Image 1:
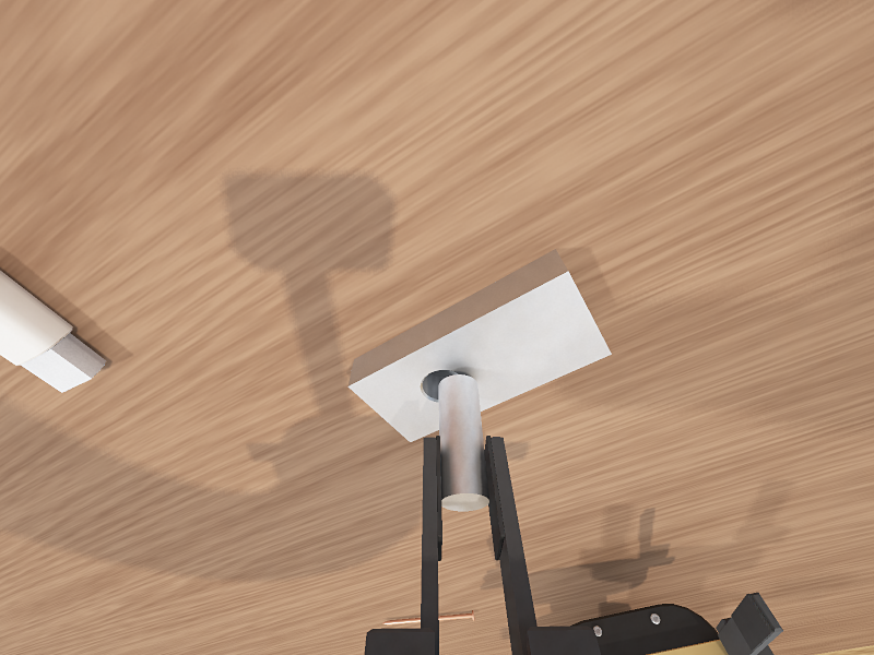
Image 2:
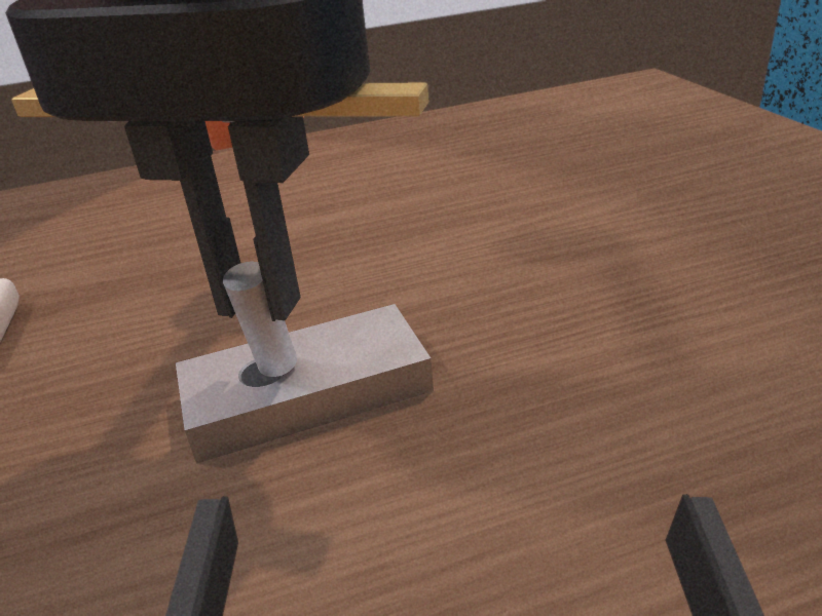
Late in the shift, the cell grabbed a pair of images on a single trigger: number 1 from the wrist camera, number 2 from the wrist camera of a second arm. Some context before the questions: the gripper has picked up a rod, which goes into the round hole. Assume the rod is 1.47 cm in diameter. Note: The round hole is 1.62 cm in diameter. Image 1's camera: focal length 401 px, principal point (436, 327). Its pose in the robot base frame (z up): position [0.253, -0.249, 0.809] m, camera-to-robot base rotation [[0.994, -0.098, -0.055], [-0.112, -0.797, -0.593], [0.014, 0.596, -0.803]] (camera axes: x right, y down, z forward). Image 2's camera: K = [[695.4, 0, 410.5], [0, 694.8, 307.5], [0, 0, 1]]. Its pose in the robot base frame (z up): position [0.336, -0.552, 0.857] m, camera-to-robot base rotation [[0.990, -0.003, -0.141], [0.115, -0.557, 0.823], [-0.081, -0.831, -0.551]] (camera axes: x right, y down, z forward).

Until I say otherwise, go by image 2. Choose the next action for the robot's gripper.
Tilt the rod's rear end 5 degrees right and 9 degrees farther from the camera, pivoting on its tip. Move the rod 6 mm left. Then guide it straight in.
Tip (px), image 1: (458, 386)
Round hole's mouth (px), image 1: (443, 386)
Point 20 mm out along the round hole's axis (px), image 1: (444, 428)
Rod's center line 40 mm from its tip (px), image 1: (464, 494)
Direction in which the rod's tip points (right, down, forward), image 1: [-0.01, -0.73, 0.69]
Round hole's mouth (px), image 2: (262, 371)
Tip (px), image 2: (277, 361)
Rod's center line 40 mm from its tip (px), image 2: (247, 281)
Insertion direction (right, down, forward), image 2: [0.08, 0.83, 0.55]
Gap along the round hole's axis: 3 mm
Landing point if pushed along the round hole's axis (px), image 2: (278, 367)
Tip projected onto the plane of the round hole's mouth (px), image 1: (457, 381)
